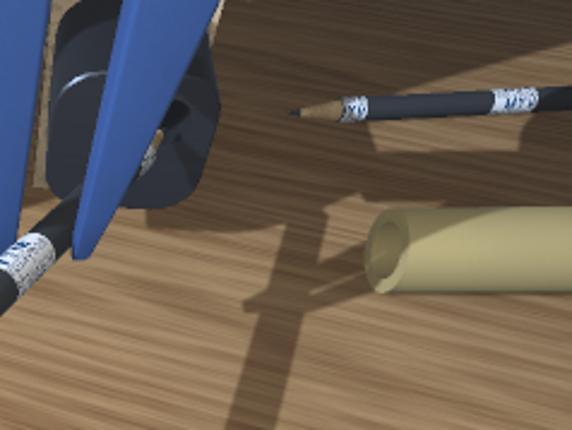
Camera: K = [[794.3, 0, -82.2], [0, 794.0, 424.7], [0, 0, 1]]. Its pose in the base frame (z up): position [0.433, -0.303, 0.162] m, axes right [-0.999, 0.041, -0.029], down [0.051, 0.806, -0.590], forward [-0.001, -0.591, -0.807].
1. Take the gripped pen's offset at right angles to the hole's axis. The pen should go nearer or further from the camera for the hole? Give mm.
Nearer, 1.2 mm.

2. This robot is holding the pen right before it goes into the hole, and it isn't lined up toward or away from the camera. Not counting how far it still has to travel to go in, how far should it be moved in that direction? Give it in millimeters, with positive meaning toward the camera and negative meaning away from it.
+1.2 mm
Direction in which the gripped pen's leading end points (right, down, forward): [0.55, -0.58, 0.60]
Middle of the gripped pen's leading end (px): (165, 128)

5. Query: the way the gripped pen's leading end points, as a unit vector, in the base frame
[-0.58, -0.80, -0.16]
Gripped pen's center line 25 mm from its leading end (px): (124, 167)
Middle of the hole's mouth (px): (166, 123)
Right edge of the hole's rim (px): (193, 117)
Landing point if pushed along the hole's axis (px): (165, 127)

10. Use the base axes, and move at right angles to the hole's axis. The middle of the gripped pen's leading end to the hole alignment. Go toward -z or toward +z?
+z

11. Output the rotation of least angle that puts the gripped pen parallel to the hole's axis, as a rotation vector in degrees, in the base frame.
[-10, 2, 26]

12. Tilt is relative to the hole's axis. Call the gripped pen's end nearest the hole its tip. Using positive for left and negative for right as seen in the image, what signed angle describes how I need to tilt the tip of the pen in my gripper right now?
22.1°

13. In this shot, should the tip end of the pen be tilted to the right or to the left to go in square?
It should be tilted to the left.
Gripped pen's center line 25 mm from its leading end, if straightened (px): (171, 193)

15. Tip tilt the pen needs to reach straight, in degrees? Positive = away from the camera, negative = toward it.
-18.0°

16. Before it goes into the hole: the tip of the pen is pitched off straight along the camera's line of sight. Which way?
Away from the lens
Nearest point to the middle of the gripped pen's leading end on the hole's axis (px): (166, 123)
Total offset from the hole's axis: 1.3 mm
